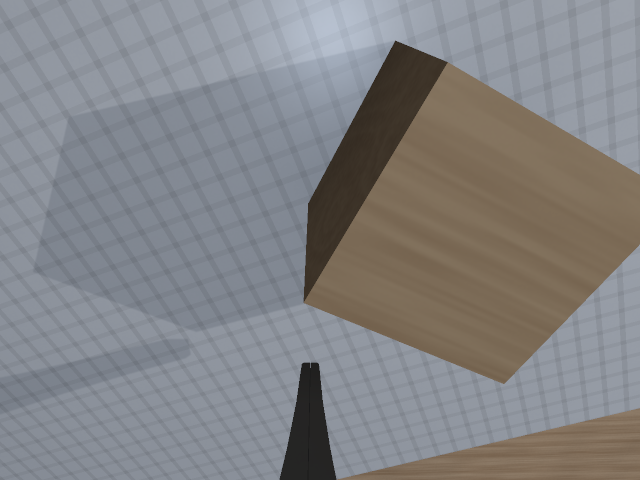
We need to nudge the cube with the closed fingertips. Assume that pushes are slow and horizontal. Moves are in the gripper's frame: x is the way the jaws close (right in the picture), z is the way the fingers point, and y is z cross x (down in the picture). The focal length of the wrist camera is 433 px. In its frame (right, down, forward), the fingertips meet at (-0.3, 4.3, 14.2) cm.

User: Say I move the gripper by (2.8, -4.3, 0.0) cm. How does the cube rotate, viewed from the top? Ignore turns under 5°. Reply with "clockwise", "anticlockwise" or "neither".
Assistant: neither

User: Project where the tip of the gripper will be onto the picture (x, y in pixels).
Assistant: (407, 257)

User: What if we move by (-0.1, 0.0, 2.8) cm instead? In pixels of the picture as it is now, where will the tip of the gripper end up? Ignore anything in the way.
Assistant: (308, 317)

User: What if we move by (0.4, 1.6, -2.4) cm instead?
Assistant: (323, 471)

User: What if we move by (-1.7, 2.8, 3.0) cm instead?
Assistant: (271, 367)
